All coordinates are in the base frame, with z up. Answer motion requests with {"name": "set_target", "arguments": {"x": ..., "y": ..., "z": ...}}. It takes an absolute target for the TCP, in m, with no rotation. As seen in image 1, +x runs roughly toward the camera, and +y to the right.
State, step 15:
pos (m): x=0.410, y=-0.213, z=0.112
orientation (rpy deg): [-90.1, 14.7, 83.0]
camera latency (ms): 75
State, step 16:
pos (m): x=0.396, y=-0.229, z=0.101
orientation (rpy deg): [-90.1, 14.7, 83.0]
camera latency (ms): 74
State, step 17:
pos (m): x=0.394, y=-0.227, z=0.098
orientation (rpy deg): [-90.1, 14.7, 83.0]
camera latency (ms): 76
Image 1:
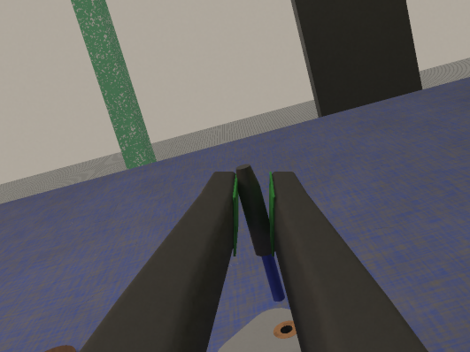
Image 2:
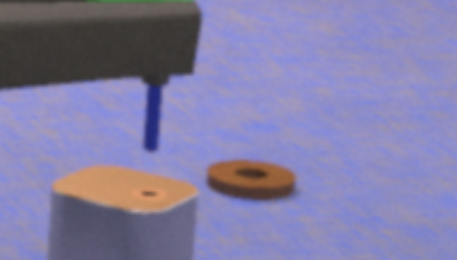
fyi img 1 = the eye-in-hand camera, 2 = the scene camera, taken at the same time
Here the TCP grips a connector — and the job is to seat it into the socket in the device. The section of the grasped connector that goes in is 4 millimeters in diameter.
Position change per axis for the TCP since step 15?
x=-0.016, y=-0.014, z=-0.014
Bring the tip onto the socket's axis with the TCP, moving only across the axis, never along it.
{"name": "set_target", "arguments": {"x": 0.393, "y": -0.227, "z": 0.098}}
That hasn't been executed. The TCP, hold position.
{"name": "set_target", "arguments": {"x": 0.394, "y": -0.227, "z": 0.098}}
